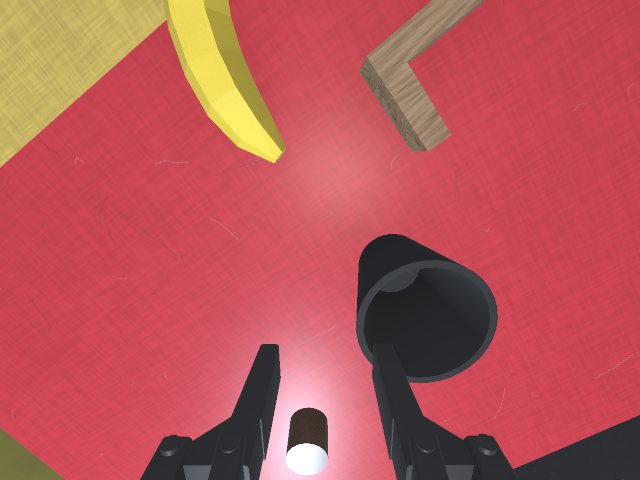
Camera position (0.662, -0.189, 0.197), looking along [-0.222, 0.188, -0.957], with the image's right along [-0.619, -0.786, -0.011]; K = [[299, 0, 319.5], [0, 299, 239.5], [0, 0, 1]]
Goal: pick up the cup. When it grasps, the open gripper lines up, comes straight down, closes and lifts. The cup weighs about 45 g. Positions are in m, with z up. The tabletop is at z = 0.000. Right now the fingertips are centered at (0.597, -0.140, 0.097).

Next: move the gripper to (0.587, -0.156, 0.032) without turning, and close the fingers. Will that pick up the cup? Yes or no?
Yes

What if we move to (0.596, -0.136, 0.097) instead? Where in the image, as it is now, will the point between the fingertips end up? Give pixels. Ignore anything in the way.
(319, 368)

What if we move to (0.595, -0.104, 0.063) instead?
(273, 356)

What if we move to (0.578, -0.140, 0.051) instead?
(346, 328)

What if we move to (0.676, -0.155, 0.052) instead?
(248, 171)

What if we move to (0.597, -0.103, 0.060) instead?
(270, 349)

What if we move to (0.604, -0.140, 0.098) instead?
(315, 350)

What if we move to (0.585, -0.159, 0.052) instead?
(367, 301)
